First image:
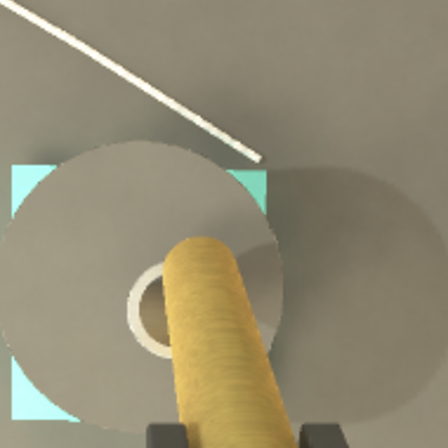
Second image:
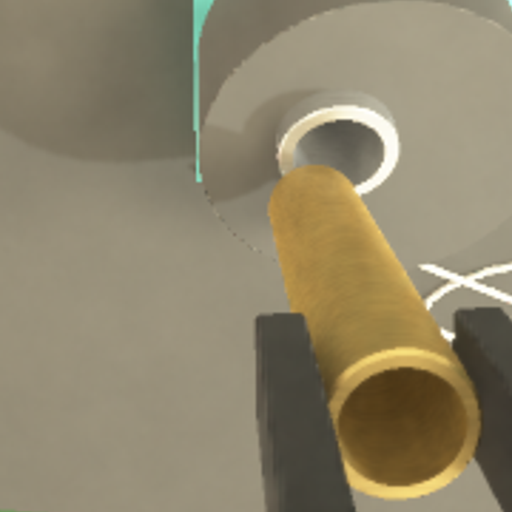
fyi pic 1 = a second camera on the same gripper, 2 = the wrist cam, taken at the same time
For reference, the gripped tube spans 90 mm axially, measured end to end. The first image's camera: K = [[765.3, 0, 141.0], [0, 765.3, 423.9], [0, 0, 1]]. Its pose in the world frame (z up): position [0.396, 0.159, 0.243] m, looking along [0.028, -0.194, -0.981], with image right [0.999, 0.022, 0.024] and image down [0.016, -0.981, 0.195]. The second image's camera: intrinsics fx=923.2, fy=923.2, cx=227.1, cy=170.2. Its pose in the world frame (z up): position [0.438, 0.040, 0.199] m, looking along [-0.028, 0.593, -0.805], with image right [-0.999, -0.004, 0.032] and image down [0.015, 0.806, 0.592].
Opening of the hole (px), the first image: (176, 309)
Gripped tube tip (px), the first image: (199, 272)
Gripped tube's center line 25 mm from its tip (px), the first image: (209, 317)
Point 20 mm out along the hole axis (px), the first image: (182, 306)
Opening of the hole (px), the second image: (338, 156)
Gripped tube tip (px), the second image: (313, 208)
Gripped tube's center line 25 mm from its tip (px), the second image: (328, 245)
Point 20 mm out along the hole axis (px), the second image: (351, 224)
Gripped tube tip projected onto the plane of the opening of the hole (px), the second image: (310, 189)
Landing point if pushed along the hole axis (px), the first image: (197, 274)
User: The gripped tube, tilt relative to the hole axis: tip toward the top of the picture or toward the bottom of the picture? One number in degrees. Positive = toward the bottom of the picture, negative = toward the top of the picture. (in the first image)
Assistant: -28
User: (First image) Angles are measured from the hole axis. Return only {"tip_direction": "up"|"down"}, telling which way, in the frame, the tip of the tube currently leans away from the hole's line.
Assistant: {"tip_direction": "up"}
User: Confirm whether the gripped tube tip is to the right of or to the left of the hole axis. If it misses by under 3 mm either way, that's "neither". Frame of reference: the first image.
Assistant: Right
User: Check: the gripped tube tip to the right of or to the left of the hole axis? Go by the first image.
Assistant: Right
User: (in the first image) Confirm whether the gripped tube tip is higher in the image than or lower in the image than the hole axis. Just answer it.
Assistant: Higher
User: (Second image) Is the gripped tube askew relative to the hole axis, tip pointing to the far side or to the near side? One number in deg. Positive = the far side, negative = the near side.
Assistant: +27
